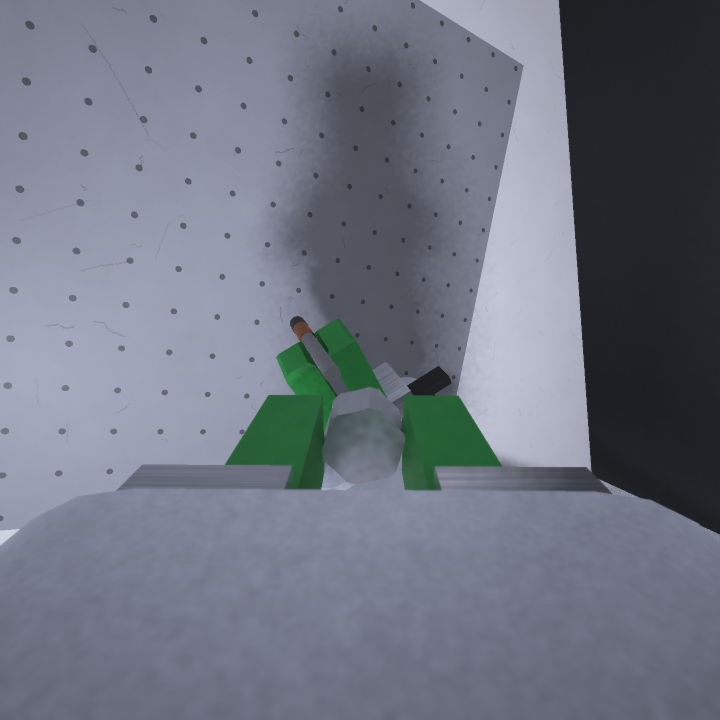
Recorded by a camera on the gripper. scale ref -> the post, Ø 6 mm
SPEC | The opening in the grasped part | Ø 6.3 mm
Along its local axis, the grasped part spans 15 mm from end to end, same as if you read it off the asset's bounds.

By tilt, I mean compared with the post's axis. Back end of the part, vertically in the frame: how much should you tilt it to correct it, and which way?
4°, down

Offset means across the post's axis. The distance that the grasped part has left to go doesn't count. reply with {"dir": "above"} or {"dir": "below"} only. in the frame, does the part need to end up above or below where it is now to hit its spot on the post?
{"dir": "above"}

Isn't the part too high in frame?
No

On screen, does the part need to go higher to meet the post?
Yes

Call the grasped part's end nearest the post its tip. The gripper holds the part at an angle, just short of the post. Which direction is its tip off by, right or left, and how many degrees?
Right, 18 degrees
